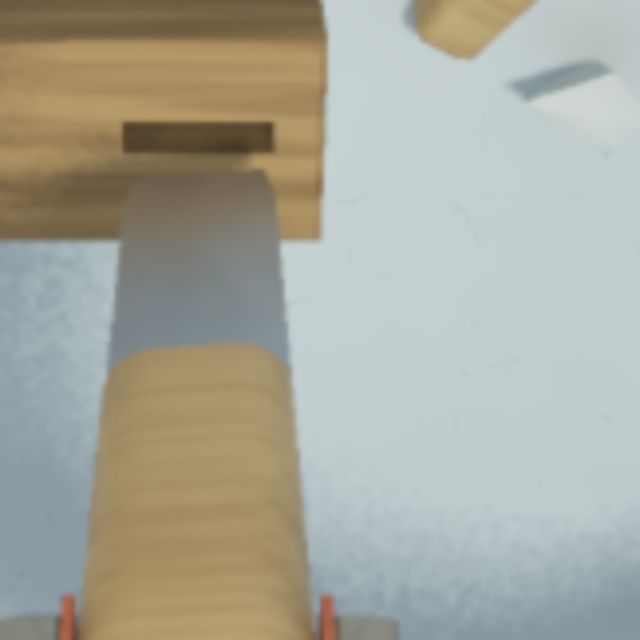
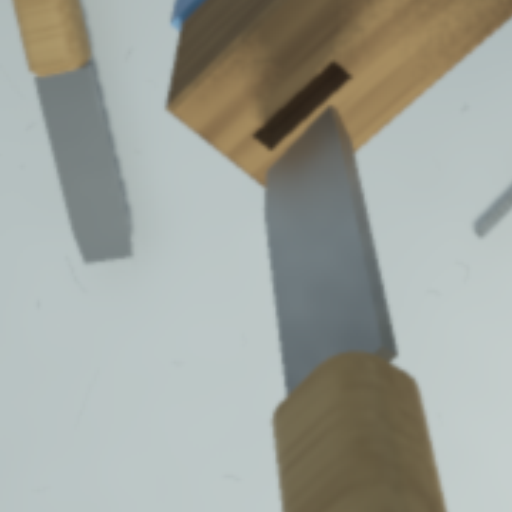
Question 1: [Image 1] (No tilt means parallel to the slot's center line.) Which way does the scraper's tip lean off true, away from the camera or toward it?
Away

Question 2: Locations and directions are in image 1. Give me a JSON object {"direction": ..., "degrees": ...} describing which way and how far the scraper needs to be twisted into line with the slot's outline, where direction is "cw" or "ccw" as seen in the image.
{"direction": "cw", "degrees": 5}

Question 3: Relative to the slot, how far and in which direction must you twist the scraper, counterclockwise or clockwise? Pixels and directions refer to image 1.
Twist it 5° clockwise.
